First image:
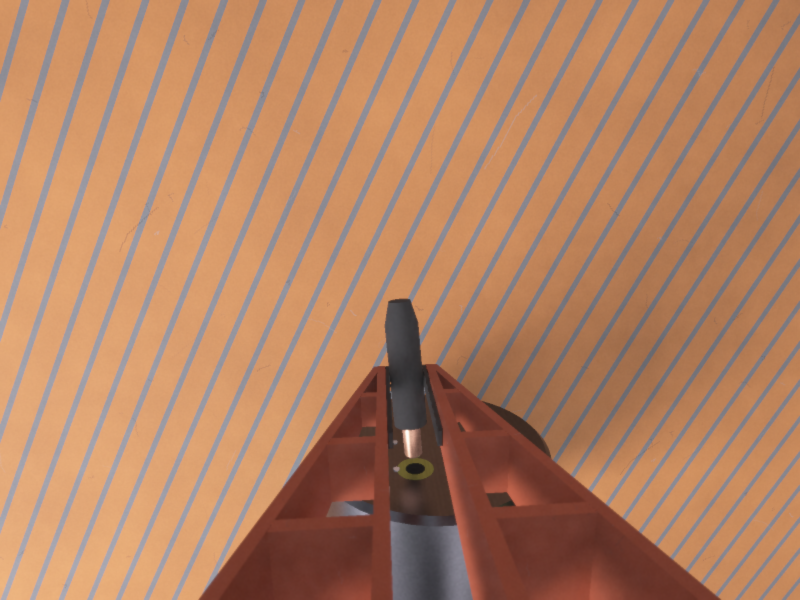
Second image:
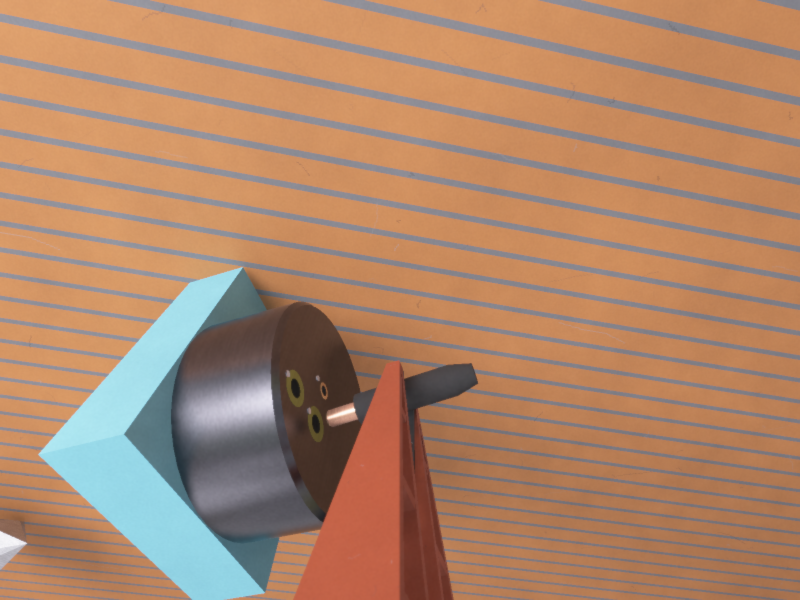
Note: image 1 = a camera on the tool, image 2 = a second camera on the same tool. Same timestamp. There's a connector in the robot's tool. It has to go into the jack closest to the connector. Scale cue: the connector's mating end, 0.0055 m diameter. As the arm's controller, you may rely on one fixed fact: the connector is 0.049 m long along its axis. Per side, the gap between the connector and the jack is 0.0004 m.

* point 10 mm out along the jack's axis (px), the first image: x=414, y=440
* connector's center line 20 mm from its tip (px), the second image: x=385, y=401
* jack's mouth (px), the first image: x=415, y=468
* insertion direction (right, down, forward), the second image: [-0.95, 0.25, 0.16]
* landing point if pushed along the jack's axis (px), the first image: x=414, y=468

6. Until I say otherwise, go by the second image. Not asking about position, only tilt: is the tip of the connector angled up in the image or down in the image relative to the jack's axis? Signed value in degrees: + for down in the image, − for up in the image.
4.4

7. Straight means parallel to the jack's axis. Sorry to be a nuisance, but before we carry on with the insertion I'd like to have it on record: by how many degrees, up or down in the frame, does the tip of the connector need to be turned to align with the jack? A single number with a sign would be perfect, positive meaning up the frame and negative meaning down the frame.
+4.4°
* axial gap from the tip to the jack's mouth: 4.5 mm
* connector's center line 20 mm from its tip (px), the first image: x=408, y=395
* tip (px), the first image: x=413, y=455
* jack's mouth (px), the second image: x=315, y=423
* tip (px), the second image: x=328, y=419
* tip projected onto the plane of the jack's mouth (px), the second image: x=315, y=422
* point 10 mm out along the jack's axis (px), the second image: x=344, y=417
